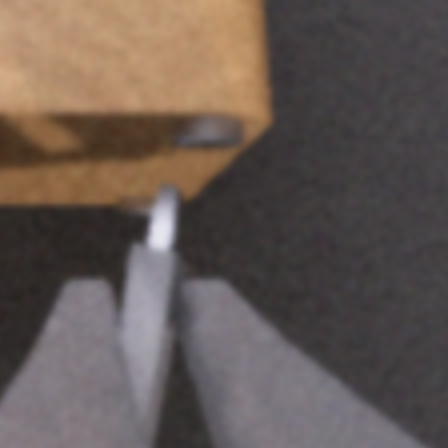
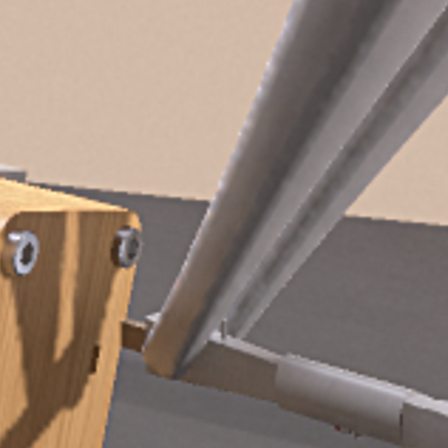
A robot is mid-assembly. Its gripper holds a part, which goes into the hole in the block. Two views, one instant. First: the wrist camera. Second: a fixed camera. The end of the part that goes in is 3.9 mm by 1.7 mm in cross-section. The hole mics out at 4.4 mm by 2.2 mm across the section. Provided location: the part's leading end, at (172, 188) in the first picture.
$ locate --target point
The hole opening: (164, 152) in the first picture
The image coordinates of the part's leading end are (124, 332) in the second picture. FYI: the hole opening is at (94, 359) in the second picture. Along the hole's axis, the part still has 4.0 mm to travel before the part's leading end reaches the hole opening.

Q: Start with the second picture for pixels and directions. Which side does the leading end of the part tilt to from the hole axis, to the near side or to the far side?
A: far side
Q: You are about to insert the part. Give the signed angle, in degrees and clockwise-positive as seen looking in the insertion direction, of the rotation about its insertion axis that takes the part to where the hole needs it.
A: +14°
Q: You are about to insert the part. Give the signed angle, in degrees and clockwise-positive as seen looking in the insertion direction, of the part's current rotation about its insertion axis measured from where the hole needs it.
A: -14°
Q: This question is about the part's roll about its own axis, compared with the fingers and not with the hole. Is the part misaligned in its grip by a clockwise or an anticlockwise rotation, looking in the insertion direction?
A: Anticlockwise
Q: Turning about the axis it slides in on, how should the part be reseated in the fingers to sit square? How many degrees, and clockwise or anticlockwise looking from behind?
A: 14 degrees clockwise
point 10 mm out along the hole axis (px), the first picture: (169, 260)
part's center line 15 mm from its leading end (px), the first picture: (142, 359)
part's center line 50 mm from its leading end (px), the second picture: (408, 418)
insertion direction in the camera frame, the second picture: [-0.86, -0.19, 0.46]
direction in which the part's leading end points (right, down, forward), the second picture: [-0.74, -0.17, 0.65]
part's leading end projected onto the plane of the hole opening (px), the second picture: (100, 326)
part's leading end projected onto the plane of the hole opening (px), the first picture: (170, 144)
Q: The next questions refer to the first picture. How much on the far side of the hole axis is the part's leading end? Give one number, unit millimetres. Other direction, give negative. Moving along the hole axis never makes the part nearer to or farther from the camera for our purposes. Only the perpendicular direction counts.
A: -5.0
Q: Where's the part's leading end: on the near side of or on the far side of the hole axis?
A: near side
